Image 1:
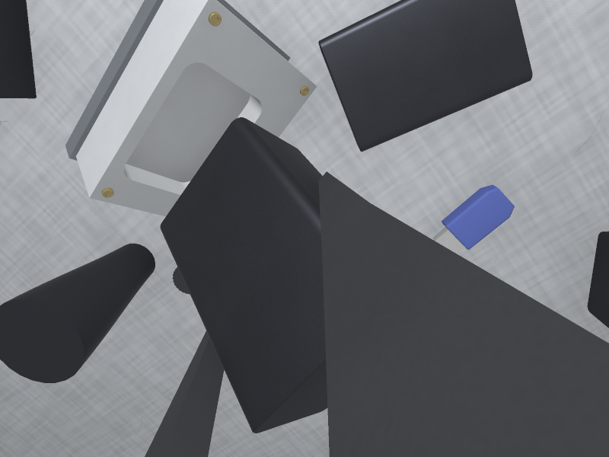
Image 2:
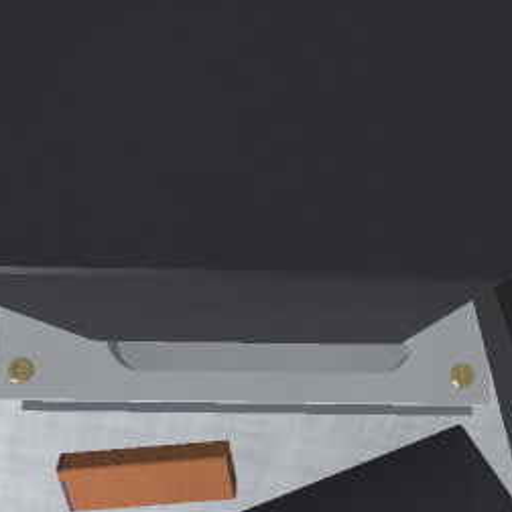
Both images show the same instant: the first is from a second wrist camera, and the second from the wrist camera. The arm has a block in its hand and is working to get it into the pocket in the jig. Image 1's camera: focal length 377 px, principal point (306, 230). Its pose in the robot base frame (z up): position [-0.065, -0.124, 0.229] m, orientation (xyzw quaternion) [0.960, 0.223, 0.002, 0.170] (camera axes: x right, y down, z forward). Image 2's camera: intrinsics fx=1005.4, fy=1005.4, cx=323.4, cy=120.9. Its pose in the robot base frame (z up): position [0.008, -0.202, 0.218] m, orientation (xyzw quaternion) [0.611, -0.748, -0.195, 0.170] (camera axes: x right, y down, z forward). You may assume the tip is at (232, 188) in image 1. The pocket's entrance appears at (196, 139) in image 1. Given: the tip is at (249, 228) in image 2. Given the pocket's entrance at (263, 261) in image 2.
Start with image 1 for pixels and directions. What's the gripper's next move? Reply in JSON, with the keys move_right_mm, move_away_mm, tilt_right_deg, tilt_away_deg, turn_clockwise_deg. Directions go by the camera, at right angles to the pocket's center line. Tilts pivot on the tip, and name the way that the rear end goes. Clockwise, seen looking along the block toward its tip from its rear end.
{"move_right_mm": -1.1, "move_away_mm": 0.7, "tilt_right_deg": 0, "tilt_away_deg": 0, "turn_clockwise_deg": 0}
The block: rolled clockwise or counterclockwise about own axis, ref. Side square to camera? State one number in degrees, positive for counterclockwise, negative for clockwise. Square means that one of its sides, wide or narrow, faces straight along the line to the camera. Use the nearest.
+28
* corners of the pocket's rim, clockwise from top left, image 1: (192, 55), (267, 105), (198, 200), (118, 175)
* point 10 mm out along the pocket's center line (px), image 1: (203, 150)
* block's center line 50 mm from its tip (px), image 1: (292, 279)
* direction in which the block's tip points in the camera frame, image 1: [-0.51, -0.66, 0.54]
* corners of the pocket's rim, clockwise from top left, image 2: (118, 155), (411, 160), (414, 373), (103, 369)
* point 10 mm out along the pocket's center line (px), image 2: (261, 254)
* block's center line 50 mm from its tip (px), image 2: (233, 154)
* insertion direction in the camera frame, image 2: [-0.03, 0.28, 0.96]
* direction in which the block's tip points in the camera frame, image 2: [-0.03, 0.28, 0.96]
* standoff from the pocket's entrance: 40 mm
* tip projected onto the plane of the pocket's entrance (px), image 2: (256, 262)
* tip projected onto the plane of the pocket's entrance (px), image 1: (197, 136)
